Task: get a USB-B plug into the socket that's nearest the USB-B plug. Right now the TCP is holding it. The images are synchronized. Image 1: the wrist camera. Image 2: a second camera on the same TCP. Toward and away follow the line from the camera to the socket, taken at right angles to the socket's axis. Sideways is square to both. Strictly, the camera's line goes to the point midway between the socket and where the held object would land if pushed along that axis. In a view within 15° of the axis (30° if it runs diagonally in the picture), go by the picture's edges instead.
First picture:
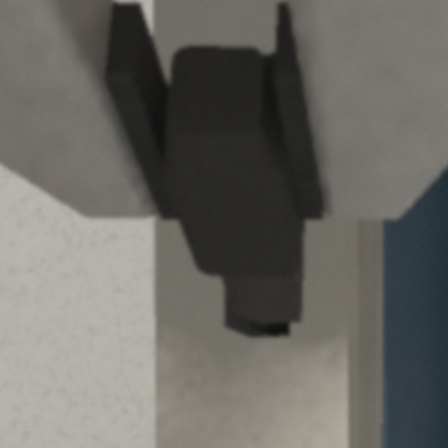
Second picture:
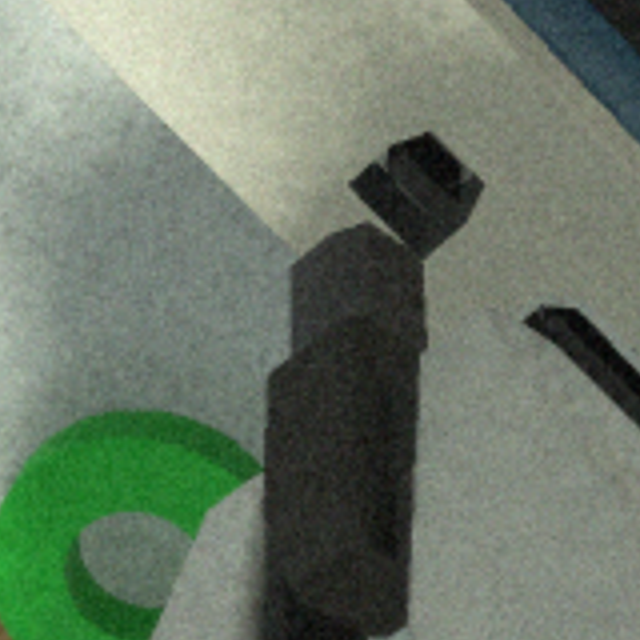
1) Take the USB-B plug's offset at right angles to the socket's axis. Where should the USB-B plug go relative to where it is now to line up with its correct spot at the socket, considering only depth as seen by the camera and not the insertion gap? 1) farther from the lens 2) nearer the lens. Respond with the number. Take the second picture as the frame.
2

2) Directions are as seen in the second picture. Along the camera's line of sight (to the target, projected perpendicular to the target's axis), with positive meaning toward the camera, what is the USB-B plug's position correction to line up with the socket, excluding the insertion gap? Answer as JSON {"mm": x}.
{"mm": 3.7}

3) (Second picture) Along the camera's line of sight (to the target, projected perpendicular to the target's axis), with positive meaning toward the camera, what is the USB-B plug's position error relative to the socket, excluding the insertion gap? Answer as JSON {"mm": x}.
{"mm": -3.7}

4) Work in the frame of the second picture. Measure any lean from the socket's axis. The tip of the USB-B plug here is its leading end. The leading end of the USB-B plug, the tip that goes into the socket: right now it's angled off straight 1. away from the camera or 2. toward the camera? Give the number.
2

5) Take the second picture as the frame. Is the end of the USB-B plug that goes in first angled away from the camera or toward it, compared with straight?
toward

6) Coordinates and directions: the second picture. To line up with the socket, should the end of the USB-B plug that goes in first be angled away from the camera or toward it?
away

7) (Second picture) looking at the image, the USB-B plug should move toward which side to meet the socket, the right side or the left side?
the right side

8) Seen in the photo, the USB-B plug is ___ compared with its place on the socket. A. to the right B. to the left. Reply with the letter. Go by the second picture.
B

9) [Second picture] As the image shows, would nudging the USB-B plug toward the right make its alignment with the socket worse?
No

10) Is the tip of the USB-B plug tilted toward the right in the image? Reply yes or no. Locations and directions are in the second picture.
no

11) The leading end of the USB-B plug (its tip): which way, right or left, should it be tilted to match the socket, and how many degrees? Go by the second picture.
Right, 8°

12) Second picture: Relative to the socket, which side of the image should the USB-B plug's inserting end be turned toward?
Right
